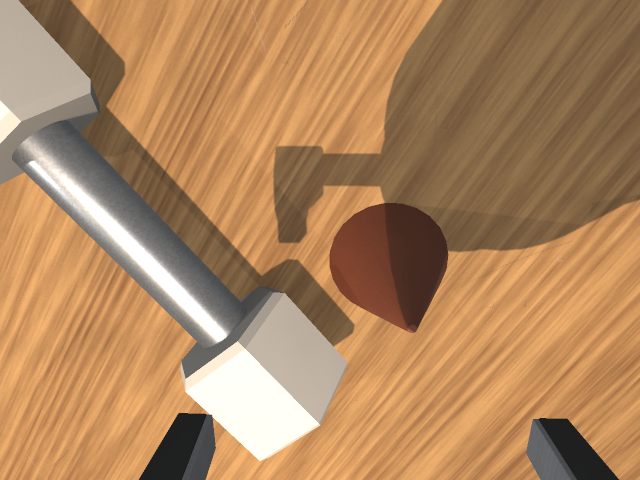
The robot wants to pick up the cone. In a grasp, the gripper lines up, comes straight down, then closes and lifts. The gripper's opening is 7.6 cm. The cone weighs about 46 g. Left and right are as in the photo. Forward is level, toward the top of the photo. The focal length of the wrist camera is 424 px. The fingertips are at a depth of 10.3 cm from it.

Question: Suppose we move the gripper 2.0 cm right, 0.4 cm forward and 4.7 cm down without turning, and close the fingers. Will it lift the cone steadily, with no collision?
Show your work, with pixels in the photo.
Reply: Open fingertips: [306, 318] and [529, 320]
Their height above the table: 5.5 cm
Way in: clear.
The fingers overlap it by 0.6 cm from their tips.
Width at the pads: 0.7 cm
Once gripped, the pads press on it about 25° from head-on.
Weight: about 46 g
Center of mass: [393, 274], 0.0 cm horizontally from the middle of where it's gripped
The pads can hold that.
Answer: Yes.

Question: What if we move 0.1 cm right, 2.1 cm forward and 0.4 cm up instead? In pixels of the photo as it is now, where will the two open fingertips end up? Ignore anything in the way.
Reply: [206, 368] and [555, 372]
